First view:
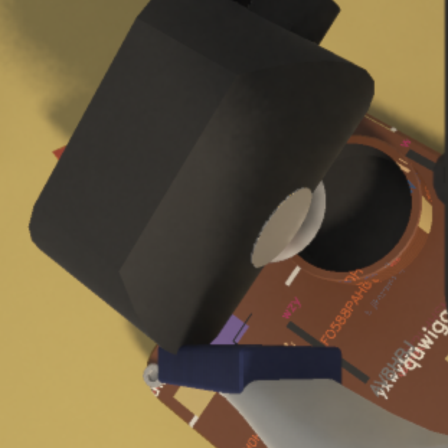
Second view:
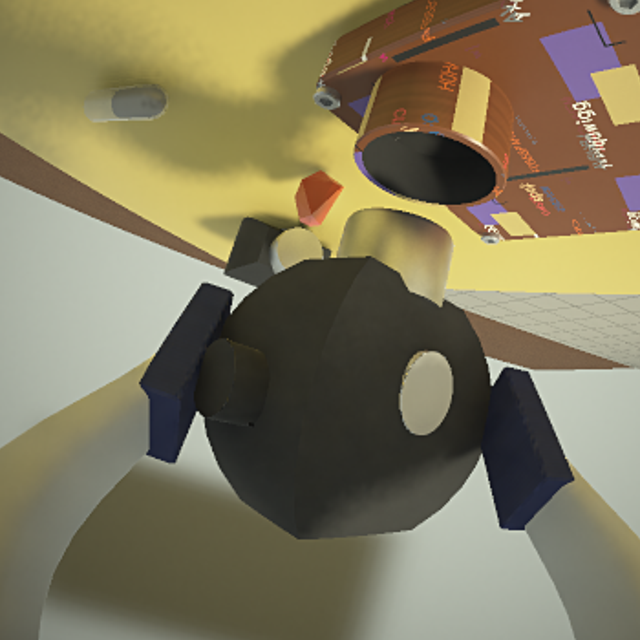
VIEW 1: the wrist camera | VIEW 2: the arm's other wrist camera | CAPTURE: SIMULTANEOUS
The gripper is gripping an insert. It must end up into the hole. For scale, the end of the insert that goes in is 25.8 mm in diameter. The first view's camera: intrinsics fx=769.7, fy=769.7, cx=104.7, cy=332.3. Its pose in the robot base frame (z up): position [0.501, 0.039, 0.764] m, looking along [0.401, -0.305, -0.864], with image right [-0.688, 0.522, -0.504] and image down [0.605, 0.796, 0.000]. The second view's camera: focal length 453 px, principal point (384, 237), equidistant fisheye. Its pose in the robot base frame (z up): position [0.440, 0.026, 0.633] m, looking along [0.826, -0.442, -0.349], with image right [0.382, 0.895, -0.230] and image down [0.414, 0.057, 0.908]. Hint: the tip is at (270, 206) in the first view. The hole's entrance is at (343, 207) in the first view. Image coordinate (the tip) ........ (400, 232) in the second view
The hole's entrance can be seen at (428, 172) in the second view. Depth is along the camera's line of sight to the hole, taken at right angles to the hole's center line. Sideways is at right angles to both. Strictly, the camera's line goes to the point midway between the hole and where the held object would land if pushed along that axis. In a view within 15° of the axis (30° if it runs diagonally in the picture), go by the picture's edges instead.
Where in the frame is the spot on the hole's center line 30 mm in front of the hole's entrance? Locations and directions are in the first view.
(307, 186)

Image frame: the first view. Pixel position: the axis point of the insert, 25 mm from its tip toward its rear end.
(229, 189)

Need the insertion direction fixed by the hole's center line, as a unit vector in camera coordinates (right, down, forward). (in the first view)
[0.50, 0.00, 0.86]

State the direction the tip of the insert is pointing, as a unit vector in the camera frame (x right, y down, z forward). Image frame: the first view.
[0.51, 0.00, 0.86]

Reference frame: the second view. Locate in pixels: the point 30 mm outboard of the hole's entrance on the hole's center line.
(397, 307)

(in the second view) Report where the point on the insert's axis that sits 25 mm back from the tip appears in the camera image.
(375, 336)

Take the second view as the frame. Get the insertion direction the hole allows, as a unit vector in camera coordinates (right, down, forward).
[0.23, -0.91, 0.35]

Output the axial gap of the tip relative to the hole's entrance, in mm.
9.4

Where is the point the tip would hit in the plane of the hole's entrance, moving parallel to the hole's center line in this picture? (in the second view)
(409, 197)

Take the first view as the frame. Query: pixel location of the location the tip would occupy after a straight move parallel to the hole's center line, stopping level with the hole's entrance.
(282, 212)

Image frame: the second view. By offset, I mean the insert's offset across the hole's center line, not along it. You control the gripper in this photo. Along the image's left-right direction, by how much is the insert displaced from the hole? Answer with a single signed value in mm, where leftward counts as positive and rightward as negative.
+3.1 mm

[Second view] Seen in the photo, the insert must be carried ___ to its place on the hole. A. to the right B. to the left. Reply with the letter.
A

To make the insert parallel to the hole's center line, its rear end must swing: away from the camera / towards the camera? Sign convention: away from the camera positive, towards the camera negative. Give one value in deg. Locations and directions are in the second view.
-0.4

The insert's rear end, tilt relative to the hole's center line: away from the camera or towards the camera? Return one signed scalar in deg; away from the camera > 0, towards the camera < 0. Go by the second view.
0.4

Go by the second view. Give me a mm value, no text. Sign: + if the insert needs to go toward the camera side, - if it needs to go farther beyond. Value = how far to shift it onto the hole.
13.8
